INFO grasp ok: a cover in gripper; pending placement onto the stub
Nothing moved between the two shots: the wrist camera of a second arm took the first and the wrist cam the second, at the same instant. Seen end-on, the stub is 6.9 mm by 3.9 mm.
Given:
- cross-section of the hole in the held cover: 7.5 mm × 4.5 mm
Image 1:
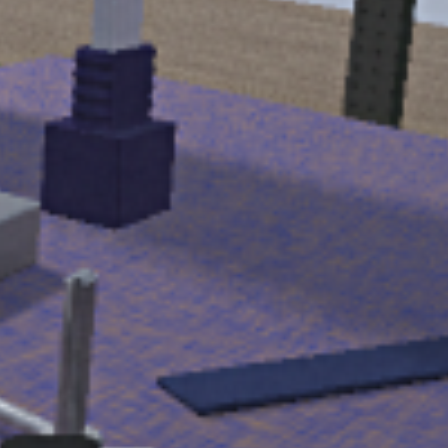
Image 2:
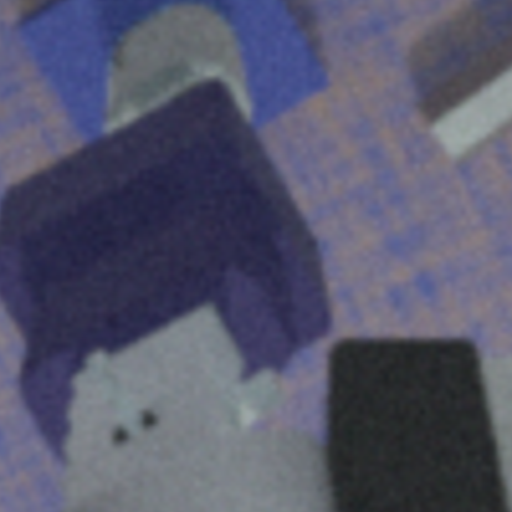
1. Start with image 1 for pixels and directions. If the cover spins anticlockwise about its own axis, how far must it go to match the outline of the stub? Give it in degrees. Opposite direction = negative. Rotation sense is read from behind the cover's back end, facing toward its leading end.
2
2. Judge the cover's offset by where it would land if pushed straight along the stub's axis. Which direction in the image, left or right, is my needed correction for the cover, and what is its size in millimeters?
Left, 3.1 mm
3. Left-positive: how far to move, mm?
3.1 mm
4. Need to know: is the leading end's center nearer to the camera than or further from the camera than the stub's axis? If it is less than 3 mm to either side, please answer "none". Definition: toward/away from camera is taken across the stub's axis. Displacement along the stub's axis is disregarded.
none
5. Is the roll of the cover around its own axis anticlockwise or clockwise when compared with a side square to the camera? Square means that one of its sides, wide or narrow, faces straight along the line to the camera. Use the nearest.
Clockwise
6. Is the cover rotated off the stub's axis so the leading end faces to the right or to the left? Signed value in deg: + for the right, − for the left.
1
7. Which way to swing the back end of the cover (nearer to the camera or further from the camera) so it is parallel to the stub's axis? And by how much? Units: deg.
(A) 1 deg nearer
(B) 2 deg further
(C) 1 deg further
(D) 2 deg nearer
D
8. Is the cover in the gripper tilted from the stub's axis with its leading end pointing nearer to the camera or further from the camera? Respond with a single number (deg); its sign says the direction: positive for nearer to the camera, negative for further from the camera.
2
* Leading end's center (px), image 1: [105, 210]
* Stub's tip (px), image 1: [82, 273]
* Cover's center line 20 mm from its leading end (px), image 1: [112, 93]
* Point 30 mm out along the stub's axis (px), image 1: [95, 103]
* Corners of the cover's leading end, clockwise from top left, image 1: [37, 211], [95, 191], [172, 209], [116, 231]
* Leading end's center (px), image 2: [160, 222]
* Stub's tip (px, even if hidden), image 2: [182, 220]
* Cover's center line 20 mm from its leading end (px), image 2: [158, 322]
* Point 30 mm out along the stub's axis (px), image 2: [189, 347]
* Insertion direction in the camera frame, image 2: [0.00, -0.05, 1.00]
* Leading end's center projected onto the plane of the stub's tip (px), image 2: [159, 180]
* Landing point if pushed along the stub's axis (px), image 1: [99, 278]
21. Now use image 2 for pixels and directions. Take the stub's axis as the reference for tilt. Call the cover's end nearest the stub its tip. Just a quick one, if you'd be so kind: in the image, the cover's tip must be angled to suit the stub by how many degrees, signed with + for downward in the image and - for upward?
+2°
